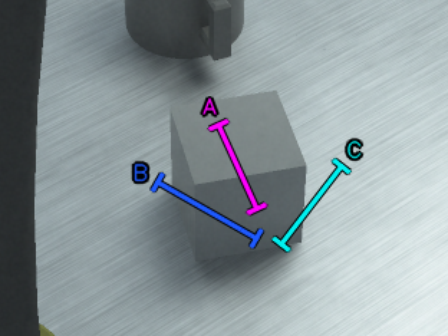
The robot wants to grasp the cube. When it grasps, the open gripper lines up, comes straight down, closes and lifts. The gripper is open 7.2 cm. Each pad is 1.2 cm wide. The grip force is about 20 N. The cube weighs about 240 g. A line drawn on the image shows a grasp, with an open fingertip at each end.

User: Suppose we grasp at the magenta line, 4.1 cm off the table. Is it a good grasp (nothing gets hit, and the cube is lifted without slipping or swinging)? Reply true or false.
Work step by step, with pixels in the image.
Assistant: Open fingertips: (218, 125) and (256, 208)
Way in: clear.
The fingers overlap it by 2.4 cm from their tips.
Width at the pads: 6.4 cm
Once gripped, the pads press on it head-on.
Weight: about 240 g
Center of mass: (236, 175), 0.1 cm horizontally from the middle of where it's gripped
The pads can hold that.
Answer: true
